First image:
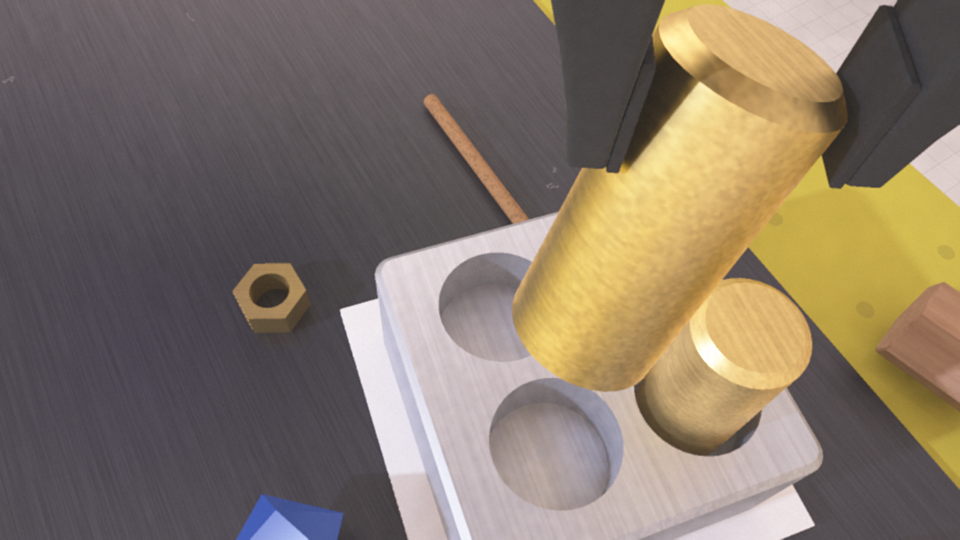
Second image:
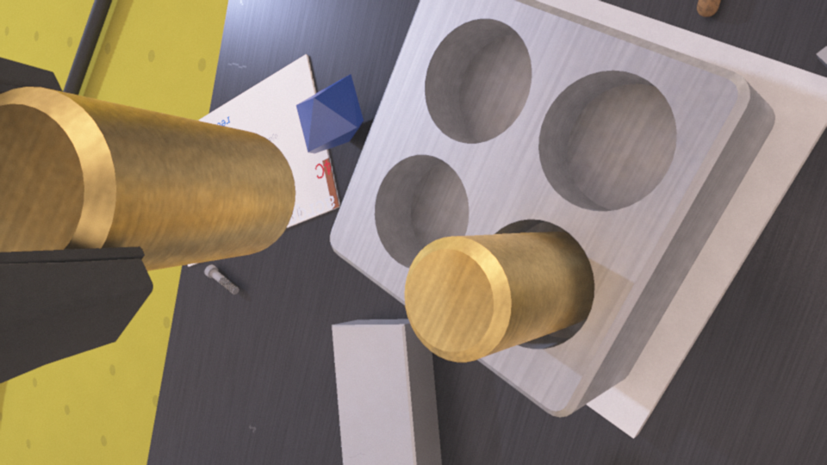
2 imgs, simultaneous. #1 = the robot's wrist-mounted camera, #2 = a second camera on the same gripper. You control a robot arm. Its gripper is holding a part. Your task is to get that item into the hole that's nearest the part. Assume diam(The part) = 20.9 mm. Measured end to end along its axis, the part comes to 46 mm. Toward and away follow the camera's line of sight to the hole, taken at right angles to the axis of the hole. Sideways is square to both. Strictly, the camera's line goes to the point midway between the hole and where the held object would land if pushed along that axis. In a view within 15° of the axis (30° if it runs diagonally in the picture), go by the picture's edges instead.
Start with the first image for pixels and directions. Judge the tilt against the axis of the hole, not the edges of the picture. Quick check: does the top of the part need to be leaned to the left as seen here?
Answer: Yes.
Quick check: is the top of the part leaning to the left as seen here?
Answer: No.
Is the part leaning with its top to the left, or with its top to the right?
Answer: Top to the right
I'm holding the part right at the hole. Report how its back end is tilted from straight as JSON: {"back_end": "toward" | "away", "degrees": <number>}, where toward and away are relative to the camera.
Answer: {"back_end": "away", "degrees": 20.2}
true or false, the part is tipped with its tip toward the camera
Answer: true
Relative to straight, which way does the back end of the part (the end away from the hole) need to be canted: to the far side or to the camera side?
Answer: Camera side
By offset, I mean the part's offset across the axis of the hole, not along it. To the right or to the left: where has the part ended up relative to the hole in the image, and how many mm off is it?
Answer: To the left, 3.7 mm
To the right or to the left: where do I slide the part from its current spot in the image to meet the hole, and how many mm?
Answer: To the right, 3.7 mm
